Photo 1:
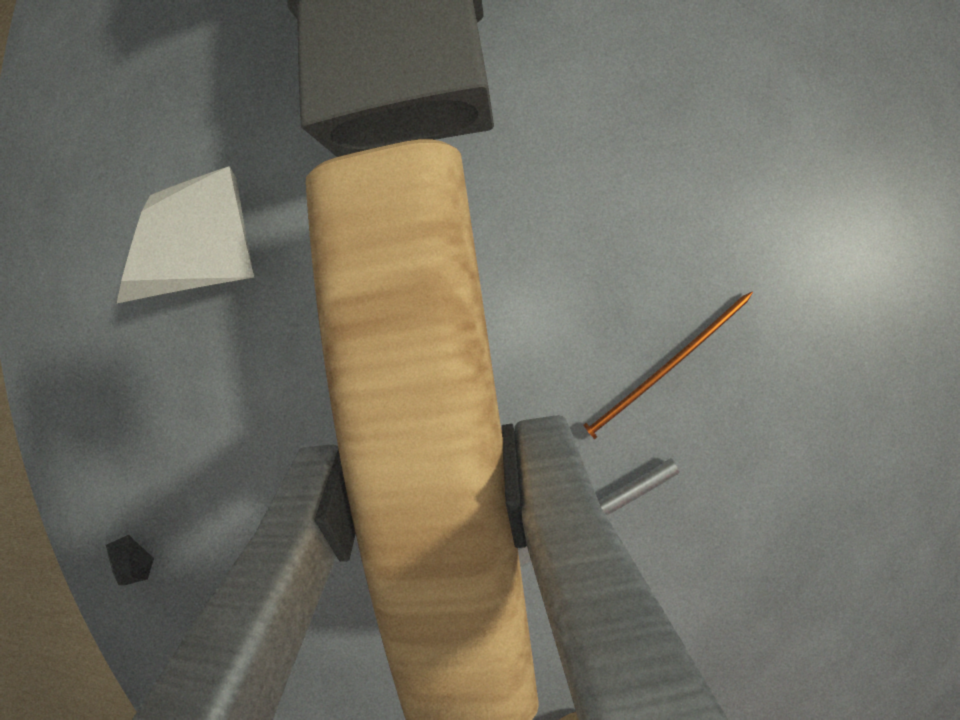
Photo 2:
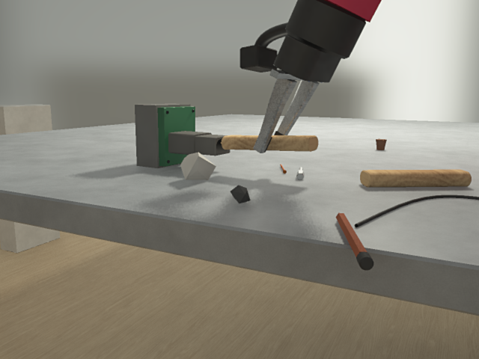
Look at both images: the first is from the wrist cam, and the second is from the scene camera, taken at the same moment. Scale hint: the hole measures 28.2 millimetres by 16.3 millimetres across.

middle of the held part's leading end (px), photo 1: (381, 163)
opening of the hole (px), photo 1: (403, 125)
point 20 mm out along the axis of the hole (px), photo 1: (416, 226)
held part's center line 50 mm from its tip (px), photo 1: (420, 451)
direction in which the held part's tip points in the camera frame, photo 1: [-0.14, -0.99, -0.03]
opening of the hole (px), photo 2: (222, 145)
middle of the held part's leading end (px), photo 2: (227, 142)
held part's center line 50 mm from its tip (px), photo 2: (265, 142)
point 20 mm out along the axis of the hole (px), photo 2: (237, 146)
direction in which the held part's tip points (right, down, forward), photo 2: [-0.85, -0.06, 0.52]
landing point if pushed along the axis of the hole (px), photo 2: (221, 141)
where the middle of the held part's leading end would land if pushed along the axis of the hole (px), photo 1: (377, 120)
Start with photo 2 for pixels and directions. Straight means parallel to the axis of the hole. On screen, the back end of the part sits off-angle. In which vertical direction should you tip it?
Down
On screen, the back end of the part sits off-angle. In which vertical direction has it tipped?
Up
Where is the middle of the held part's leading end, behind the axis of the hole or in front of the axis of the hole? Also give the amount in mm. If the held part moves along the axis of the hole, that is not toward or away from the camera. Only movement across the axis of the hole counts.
in front, 4.4 mm
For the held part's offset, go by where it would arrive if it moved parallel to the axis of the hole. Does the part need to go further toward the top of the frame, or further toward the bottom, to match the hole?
Further toward the bottom
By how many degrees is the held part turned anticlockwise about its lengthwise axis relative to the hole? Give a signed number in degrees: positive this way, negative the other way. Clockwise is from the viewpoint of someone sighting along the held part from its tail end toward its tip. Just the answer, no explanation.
-0.3
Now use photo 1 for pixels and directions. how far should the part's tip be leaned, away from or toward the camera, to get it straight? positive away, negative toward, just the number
-3.1°
